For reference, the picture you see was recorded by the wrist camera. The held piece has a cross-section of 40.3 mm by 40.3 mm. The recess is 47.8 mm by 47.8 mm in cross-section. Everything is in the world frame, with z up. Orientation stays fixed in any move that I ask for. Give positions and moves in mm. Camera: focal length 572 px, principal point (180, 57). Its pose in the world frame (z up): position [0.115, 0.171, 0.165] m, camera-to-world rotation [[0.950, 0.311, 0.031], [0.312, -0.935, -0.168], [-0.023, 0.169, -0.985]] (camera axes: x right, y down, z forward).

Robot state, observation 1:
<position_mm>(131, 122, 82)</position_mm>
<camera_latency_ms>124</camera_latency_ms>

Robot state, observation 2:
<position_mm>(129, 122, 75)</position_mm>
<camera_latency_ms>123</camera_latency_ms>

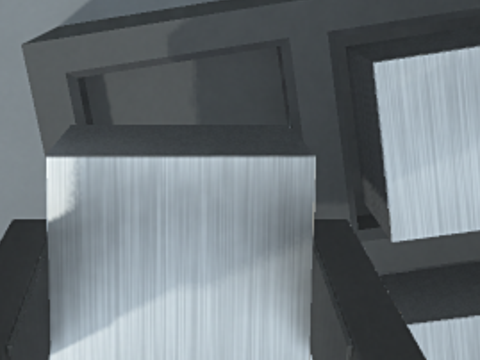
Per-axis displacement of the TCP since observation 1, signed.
(-2, 0, -7)

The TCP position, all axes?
(129, 122, 75)

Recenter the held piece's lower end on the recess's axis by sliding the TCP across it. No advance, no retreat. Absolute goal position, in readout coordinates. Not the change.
(131, 126, 75)
